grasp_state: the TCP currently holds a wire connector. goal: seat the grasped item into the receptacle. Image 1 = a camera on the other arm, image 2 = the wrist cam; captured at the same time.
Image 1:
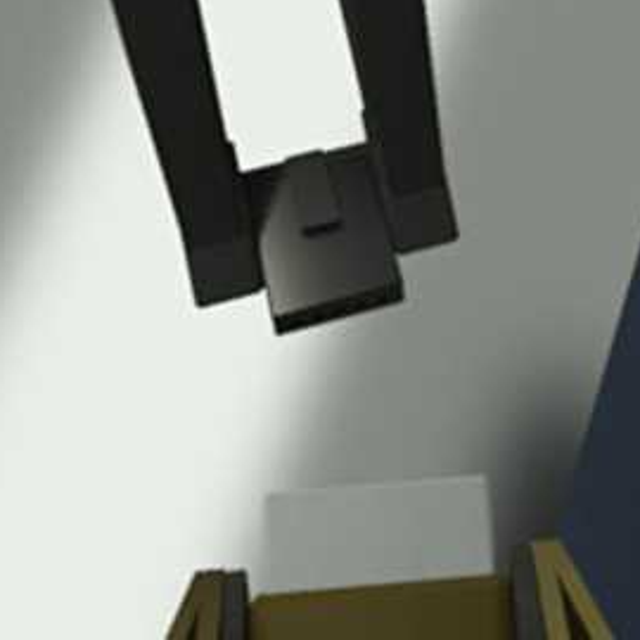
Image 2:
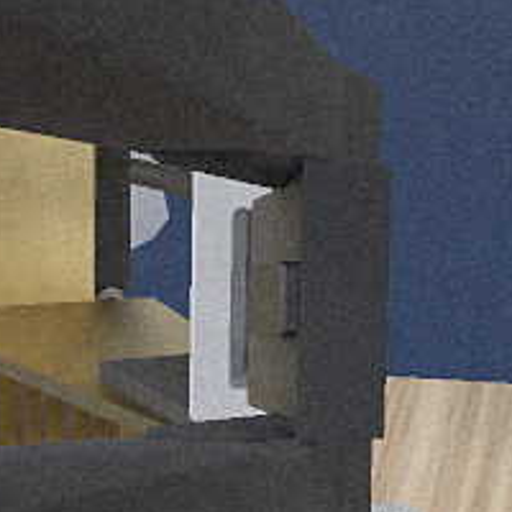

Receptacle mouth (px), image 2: [263, 301]
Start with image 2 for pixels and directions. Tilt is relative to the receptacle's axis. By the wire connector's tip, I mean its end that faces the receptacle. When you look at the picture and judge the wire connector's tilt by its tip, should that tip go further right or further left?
The tip should go further right.
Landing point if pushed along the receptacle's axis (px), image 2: [313, 264]
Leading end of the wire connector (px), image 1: [339, 310]
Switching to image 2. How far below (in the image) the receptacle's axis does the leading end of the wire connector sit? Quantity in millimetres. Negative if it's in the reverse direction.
-3.2
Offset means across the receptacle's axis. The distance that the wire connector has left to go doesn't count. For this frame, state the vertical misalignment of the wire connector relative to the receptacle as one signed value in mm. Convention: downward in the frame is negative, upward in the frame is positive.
+3.2 mm
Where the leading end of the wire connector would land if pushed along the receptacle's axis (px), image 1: [344, 489]
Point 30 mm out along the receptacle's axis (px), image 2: [194, 382]
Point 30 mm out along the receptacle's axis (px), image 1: [367, 203]
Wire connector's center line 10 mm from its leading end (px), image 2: [310, 302]
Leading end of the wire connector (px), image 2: [283, 303]
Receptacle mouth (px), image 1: [377, 485]
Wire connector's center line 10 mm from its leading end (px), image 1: [321, 236]
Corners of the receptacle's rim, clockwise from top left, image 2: [232, 207], [299, 211], [293, 392], [228, 388]
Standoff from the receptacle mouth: 18.7 mm
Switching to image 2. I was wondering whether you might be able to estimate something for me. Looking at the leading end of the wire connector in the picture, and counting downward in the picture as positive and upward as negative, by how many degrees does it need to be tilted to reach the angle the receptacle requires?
-10°
